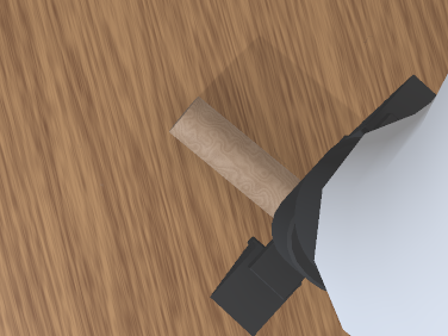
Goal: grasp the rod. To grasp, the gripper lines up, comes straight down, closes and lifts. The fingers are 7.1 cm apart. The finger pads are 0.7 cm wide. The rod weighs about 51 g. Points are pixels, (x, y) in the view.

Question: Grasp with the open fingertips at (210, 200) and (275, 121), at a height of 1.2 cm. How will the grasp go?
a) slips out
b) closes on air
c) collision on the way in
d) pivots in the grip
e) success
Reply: e
